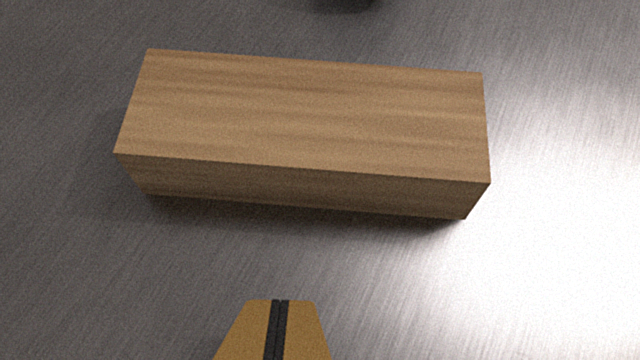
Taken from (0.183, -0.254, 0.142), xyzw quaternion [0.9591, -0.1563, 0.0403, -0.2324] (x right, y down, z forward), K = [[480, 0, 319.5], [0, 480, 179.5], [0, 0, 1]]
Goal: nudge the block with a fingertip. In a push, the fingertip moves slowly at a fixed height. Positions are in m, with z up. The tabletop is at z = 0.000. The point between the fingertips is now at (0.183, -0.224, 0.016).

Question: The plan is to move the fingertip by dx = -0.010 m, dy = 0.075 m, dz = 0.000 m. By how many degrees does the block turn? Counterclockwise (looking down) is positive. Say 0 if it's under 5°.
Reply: -28

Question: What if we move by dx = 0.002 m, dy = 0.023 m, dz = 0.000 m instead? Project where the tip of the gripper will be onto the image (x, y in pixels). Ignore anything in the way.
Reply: (263, 226)
